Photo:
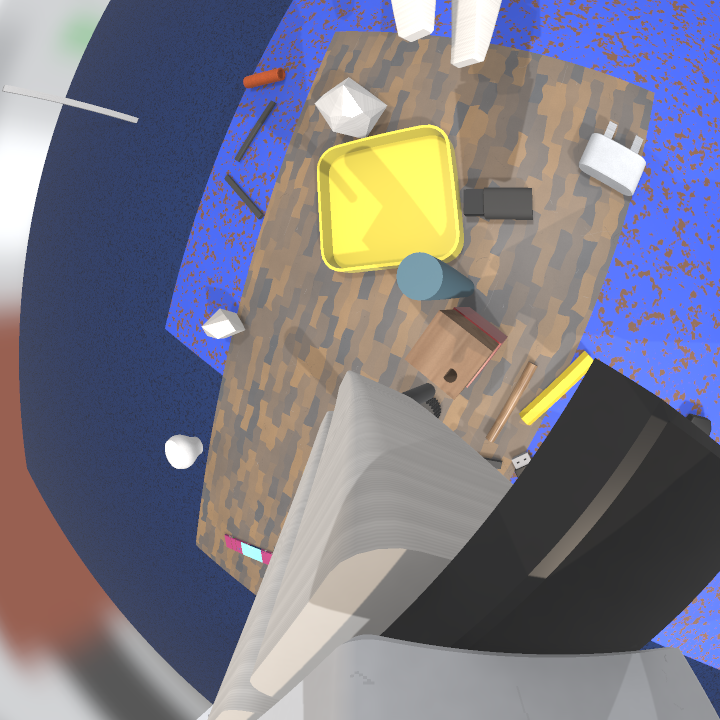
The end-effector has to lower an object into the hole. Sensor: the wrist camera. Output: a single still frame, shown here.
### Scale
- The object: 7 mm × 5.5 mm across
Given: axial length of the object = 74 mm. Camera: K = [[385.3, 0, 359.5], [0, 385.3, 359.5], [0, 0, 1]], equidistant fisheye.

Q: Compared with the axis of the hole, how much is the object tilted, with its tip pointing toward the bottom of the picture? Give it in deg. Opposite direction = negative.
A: +4

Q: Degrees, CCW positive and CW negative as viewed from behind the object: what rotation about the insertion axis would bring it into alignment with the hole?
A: -9°

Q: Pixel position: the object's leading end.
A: [427, 391]

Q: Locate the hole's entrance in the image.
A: [449, 375]

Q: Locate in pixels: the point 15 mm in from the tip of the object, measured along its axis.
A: [416, 396]

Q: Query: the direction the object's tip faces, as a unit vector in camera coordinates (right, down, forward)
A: [0.45, -0.06, 0.89]

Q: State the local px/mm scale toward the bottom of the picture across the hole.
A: 1.9

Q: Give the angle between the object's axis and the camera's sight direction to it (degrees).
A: 19°

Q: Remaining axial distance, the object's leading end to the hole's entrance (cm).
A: 4.21 cm

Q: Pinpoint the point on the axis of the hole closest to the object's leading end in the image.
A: [428, 392]

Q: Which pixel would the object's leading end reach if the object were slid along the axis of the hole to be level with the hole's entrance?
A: [449, 374]

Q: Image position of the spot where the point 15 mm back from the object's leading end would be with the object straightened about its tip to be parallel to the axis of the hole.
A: [416, 399]
